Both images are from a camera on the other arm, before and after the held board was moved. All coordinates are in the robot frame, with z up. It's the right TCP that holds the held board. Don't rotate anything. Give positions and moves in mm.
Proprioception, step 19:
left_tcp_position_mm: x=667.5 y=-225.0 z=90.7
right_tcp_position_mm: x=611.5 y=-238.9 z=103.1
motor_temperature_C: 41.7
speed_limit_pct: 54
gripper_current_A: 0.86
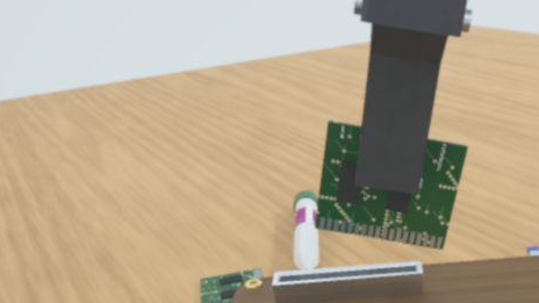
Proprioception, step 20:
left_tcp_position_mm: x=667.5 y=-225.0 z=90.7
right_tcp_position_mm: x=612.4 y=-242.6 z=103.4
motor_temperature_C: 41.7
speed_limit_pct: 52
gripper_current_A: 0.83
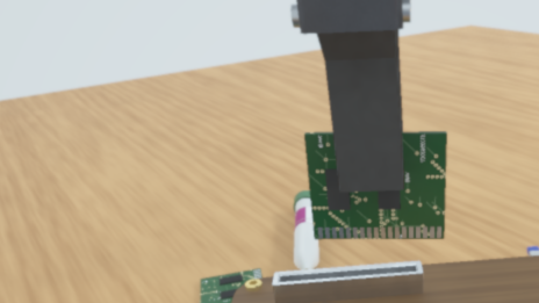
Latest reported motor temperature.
41.7 C
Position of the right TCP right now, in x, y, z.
x=612.4 y=-242.6 z=103.4
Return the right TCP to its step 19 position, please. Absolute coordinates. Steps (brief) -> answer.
Now at x=612.4 y=-242.6 z=103.4
Move by x=-0.9 y=3.7 z=-0.3
x: 612.4 - 0.9 = 611.5
y: -242.6 + 3.7 = -238.9
z: 103.4 - 0.3 = 103.1
Final answer: x=611.5 y=-238.9 z=103.1
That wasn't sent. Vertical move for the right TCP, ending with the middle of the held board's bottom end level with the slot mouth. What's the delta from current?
x=0.0 y=0.0 z=-9.1
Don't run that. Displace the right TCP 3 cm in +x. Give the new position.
x=642.4 y=-242.6 z=103.4
